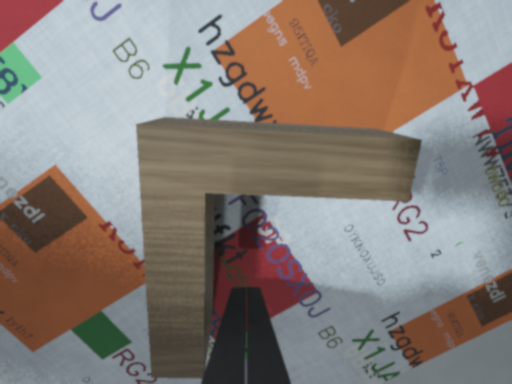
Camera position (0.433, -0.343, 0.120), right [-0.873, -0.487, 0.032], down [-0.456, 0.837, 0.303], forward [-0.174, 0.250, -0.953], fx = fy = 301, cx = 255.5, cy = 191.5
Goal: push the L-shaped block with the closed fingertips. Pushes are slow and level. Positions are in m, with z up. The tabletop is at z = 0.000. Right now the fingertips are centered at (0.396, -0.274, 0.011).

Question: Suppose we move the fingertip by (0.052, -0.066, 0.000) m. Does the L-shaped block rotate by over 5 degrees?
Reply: No

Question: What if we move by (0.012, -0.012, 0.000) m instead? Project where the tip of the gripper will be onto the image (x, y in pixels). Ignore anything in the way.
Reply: (234, 258)

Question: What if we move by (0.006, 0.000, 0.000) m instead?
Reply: (234, 286)

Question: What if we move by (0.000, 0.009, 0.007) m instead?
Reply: (235, 319)

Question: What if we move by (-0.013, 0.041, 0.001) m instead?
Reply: (228, 372)
